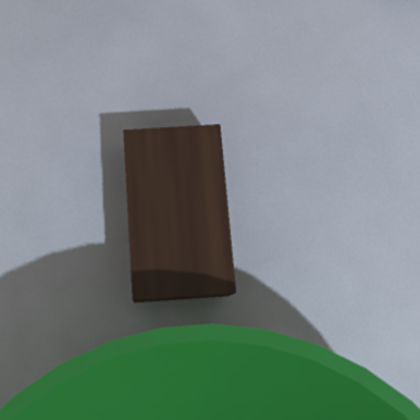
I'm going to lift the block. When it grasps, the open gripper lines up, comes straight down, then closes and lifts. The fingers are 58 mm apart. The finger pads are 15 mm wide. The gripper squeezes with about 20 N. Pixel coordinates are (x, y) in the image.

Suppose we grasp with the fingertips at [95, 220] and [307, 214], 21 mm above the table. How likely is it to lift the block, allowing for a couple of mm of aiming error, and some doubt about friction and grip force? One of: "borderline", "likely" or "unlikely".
unlikely
